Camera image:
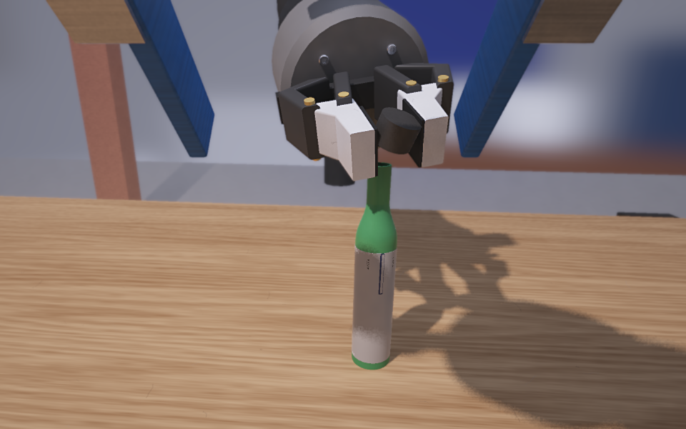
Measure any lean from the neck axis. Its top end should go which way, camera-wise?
Away from the camera.

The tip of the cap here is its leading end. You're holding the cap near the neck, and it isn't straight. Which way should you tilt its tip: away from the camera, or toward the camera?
toward

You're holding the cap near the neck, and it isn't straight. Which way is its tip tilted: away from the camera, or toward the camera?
away

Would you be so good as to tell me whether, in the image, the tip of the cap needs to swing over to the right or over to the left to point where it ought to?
It needs to swing 20° over to the right.

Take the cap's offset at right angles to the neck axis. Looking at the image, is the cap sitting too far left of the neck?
No

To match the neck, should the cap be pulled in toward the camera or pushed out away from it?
Pushed out
